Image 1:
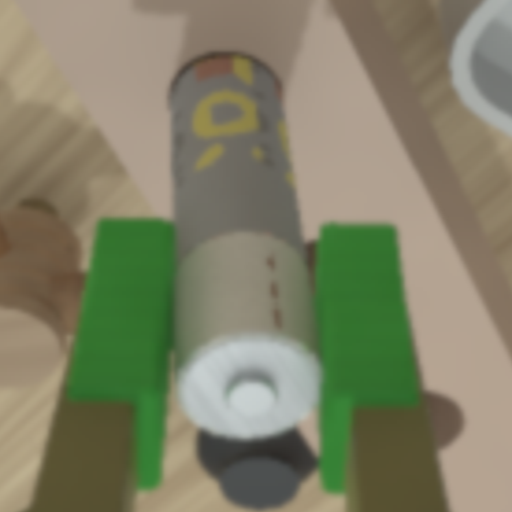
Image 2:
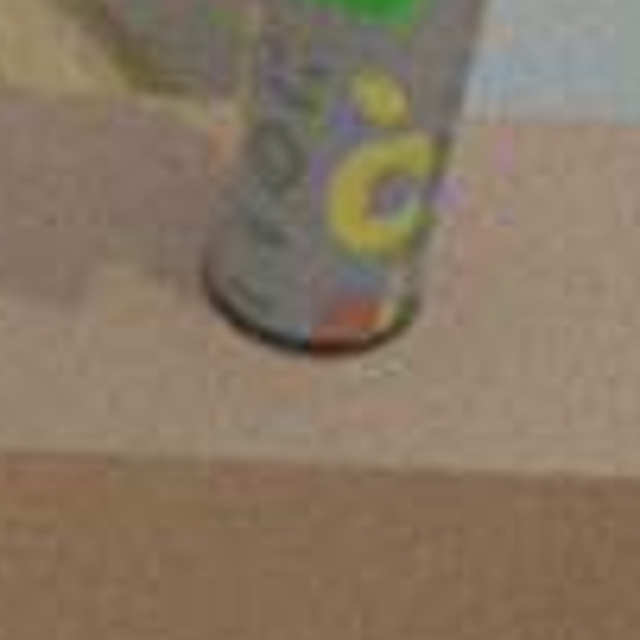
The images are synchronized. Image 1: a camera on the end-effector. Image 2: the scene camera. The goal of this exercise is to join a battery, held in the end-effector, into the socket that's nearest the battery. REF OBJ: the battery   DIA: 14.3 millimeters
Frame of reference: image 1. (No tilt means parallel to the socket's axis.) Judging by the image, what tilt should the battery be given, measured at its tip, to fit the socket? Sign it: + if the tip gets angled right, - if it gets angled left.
4°
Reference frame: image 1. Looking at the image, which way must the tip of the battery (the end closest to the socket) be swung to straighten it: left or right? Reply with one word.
right
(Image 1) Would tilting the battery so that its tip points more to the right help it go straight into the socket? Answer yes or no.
yes
